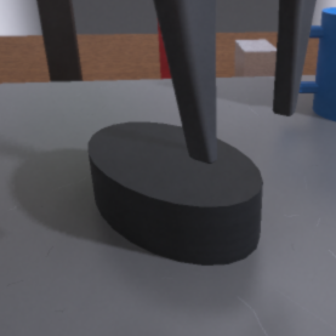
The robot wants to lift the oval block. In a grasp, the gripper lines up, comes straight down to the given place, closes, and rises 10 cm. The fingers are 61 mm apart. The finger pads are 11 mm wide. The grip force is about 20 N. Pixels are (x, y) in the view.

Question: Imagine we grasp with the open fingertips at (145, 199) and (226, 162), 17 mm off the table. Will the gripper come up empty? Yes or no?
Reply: Yes
